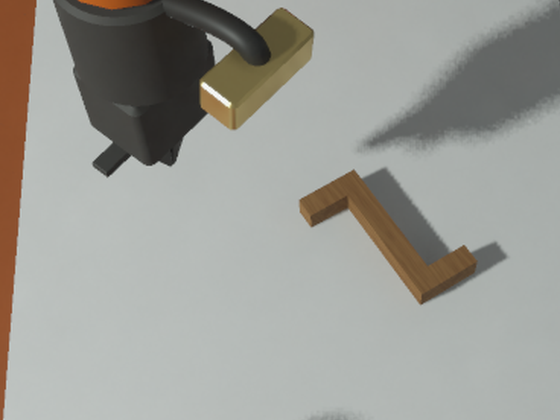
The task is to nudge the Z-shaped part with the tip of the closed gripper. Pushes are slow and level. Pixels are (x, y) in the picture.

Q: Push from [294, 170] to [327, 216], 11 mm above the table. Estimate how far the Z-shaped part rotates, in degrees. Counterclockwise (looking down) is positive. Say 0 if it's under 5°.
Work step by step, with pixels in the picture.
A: In the picture, it goes mostly down.
The center of mass is at [386, 236].
The push's line passes left of the center of mass.
Pushing down, left of the center of mass, turns it counterclockwise.
Answer: 10
